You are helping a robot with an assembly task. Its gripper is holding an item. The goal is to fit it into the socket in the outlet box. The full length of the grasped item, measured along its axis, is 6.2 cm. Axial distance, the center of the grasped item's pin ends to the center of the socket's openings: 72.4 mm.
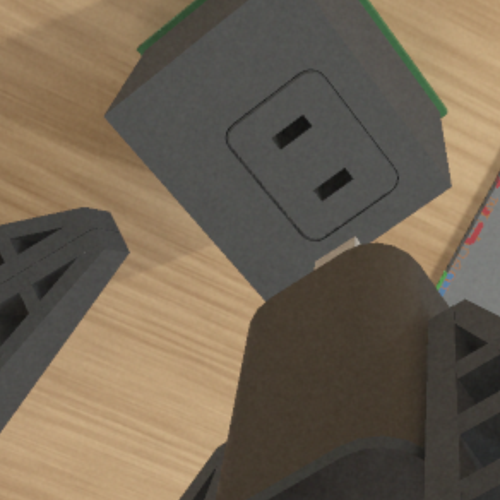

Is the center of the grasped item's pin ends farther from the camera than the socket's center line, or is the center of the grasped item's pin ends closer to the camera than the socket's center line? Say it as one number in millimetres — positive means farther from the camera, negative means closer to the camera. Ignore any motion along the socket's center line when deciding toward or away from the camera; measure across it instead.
-8.4

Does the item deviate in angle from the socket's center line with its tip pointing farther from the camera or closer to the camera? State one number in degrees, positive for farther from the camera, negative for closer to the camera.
2

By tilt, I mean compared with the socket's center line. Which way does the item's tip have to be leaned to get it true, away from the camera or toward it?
Toward

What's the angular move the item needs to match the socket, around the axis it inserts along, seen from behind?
3 degrees counterclockwise

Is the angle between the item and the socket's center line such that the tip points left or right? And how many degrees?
0 deg

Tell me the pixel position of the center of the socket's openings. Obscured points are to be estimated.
[312, 158]

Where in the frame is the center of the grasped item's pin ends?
[365, 289]

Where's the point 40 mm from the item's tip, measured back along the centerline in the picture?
[366, 447]

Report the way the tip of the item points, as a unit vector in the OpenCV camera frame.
[0.00, -0.49, 0.87]

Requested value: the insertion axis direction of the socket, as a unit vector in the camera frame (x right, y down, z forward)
[0.01, -0.52, 0.86]

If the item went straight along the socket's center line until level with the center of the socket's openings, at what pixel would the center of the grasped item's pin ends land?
[367, 119]

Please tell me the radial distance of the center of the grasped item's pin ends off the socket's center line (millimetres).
12.7 mm
